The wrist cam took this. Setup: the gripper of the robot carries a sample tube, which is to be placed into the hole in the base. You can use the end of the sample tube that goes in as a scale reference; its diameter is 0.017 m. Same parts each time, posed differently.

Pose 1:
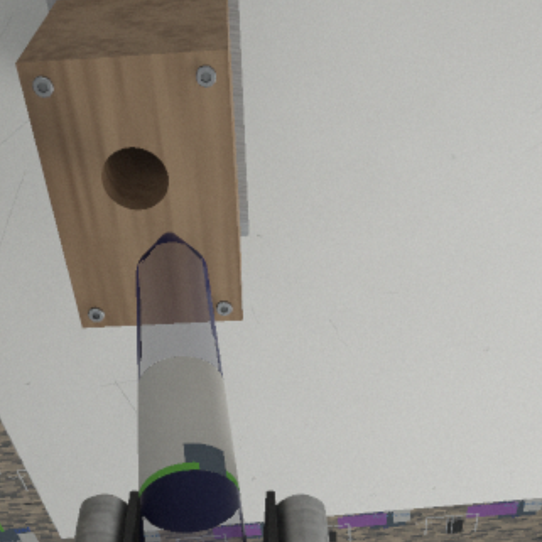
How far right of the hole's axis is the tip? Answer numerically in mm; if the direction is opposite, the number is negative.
11.0
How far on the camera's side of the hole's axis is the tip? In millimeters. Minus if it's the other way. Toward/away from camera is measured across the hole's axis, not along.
-5.4

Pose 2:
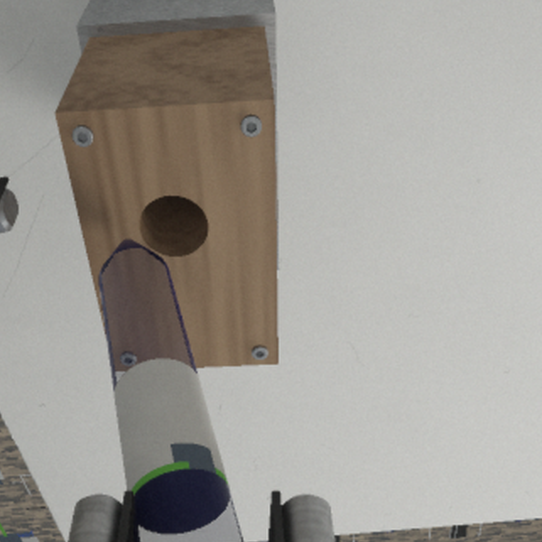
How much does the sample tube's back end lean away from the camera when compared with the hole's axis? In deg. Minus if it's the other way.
-3
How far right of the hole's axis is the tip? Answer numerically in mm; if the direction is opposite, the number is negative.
-10.7
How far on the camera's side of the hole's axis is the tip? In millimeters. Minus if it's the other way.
-4.4

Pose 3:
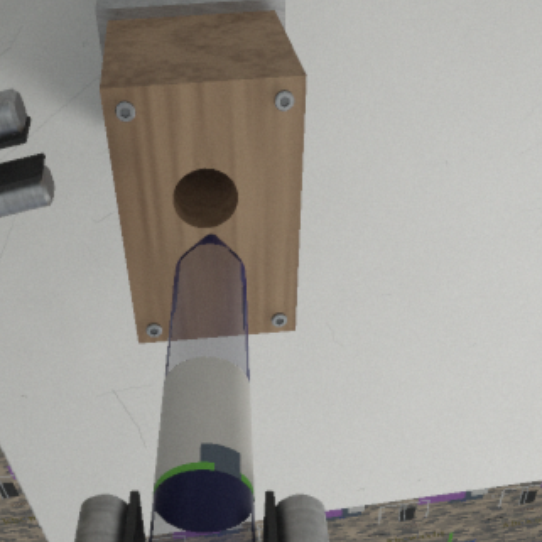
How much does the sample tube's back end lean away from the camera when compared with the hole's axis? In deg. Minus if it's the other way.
-1
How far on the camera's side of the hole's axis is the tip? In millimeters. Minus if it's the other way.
-2.2

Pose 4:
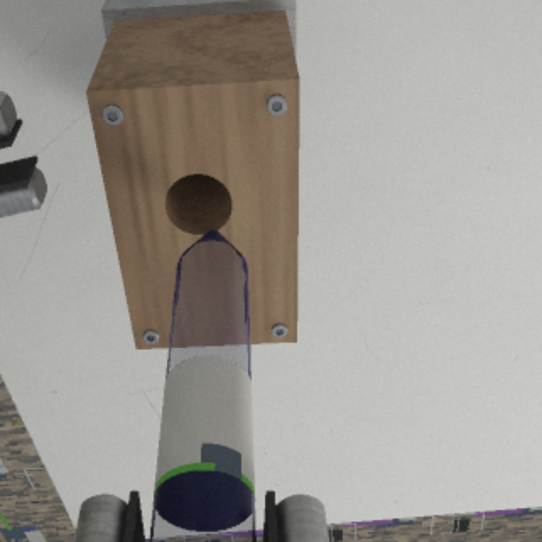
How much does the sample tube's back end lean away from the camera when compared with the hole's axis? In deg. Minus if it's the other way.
1
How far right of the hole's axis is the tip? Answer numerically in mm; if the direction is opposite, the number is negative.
4.2
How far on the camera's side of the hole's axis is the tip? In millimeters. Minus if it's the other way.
-2.2

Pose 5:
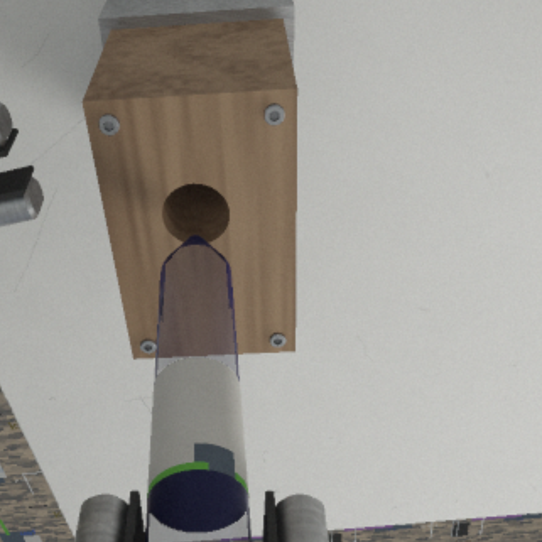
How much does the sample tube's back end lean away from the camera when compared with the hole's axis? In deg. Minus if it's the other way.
0
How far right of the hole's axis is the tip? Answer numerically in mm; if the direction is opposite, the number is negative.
0.4
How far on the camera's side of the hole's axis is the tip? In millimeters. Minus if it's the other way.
-2.7

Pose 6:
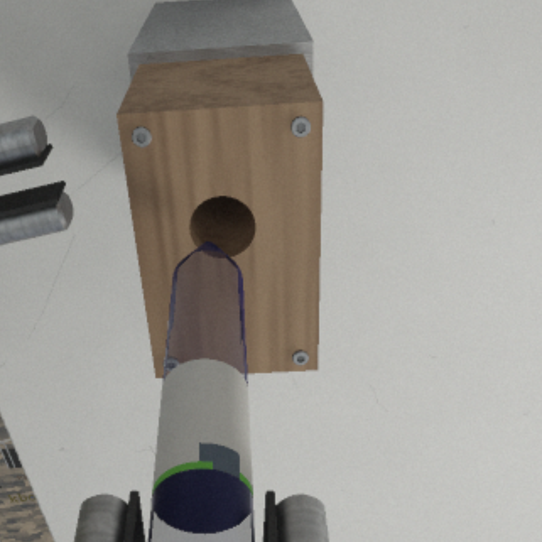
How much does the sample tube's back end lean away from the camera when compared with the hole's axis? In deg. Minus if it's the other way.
5
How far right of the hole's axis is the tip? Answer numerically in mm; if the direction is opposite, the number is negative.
-3.5
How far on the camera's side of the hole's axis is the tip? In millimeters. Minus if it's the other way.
-1.3

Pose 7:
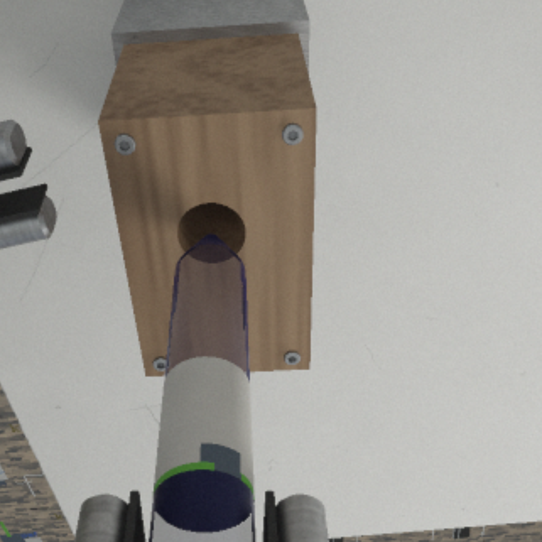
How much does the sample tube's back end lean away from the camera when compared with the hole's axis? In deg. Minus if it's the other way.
0
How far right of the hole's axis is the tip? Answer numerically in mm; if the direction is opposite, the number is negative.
0.0
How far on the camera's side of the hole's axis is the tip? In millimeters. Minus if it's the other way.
0.0

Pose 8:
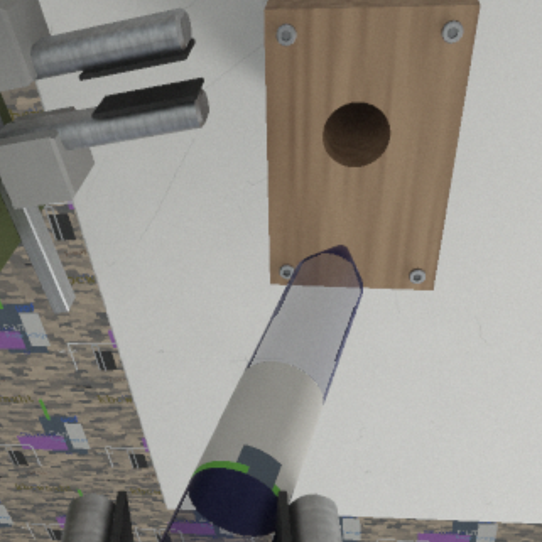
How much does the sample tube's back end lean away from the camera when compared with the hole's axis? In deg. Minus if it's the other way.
-1
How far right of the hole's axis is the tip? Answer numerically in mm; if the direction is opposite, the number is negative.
-2.1
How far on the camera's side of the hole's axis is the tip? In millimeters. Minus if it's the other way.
-16.9
